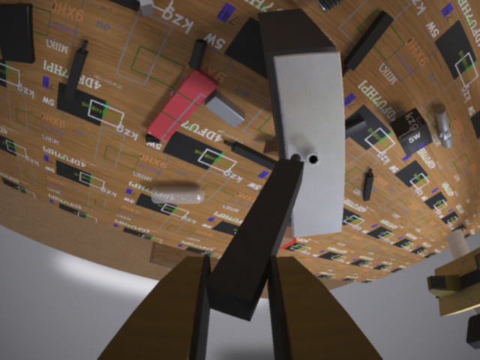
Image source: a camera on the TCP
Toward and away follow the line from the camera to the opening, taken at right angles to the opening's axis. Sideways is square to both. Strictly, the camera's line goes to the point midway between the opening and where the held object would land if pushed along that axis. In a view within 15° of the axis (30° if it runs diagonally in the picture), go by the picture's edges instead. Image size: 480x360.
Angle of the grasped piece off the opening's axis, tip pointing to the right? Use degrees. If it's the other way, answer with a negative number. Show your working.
Tip at (296, 157)
50 mm back along its center line: (267, 223)
If it were straight, that would be at (315, 222)
The difference has a component of 45.5 px to the left
At about 3.35 px/mm, that's 45.5 / 3.35 = 13.6 mm
Its tail end leans asin(13.6 / 50) = 16° that way, so its tip points to the right
=> 16
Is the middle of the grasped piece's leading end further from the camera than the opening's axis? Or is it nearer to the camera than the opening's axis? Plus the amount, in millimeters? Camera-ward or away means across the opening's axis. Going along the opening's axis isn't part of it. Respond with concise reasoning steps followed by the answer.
Tip at (296, 157), opening at (313, 159)
Gap along the axis ≈ 6.8 mm
Pushed straight in, it lands at (294, 152)
Its miss has a component of 13.5 px nearer to the camera
Scale that way ≈ 1.85 px/mm
Offset = 13.5 / 1.85 = 7.3 mm
=> Nearer, 7.3 mm
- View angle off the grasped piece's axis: 25°
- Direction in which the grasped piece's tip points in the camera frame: [0.36, -0.47, 0.81]
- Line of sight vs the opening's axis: 25°
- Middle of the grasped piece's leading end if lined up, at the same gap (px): (315, 164)
